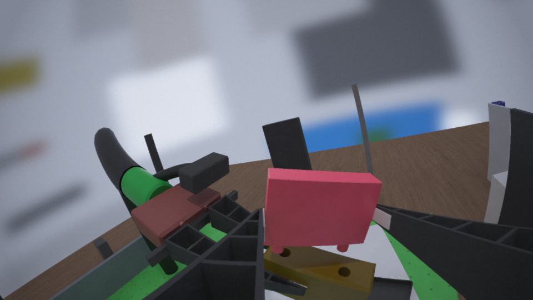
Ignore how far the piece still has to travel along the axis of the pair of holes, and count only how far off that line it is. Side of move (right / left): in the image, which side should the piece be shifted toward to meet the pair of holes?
Right
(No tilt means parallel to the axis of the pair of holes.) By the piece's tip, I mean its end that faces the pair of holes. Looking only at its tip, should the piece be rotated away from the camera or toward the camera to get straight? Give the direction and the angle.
Away from the camera, 8°
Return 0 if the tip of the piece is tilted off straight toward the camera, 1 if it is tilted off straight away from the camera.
0
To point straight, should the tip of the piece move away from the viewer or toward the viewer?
away
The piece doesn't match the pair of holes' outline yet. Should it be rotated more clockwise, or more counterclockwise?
It should be rotated more clockwise.
